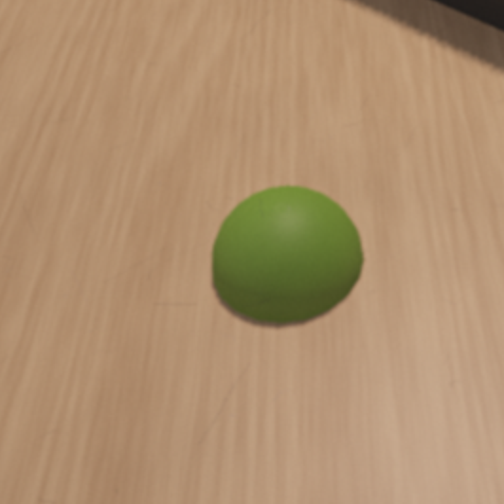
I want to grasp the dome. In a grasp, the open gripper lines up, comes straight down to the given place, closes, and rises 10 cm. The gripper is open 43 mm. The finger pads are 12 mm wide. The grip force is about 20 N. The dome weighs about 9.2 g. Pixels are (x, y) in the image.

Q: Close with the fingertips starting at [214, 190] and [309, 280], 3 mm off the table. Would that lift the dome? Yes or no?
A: No
